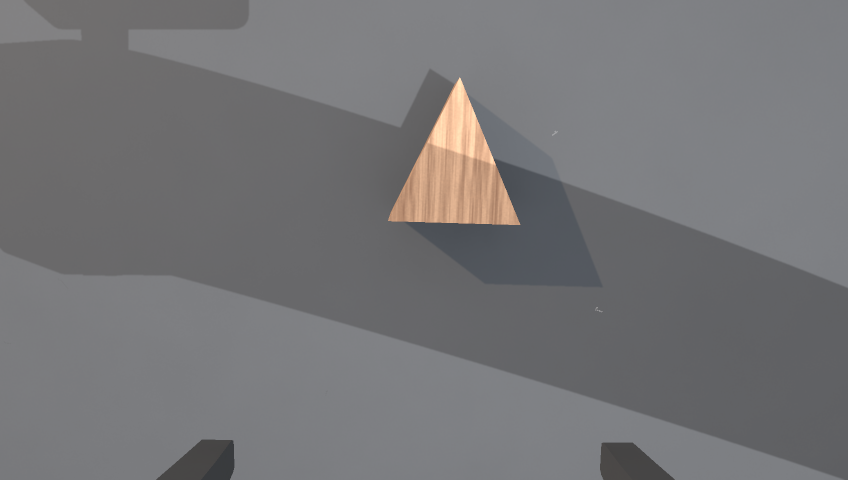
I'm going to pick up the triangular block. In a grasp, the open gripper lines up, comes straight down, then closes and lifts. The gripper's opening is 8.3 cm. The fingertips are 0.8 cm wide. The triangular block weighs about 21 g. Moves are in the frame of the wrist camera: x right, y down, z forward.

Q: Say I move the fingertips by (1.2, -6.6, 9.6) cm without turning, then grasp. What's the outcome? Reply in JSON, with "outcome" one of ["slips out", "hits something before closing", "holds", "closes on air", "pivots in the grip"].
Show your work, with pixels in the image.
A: Open fingertips: (340, 190) and (562, 193)
Their height above the table: 1.3 cm
Way in: clear.
The fingers overlap it by 1.7 cm from their tips.
Width at the pads: 4.2 cm
Once gripped, the pads press on it about 25° from head-on.
Weight: about 21 g
Center of mass: (453, 173), 0.7 cm horizontally from the middle of where it's gripped
The pads can hold that.
Answer: {"outcome": "holds"}
